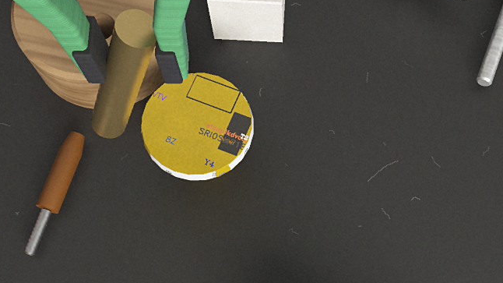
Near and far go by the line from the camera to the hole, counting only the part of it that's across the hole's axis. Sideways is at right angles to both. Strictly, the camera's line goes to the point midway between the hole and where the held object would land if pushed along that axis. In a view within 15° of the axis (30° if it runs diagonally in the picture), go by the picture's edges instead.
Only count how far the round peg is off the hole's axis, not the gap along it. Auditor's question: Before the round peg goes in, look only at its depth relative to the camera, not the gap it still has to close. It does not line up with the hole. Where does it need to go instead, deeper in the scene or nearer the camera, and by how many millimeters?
Deeper in the scene, 41.7 mm
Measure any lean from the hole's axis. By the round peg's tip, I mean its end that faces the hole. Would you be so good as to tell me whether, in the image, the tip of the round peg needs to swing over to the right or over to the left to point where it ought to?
It needs to swing 19° over to the right.
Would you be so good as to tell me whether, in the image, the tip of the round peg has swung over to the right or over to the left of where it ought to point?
It has swung 19° over to the left.
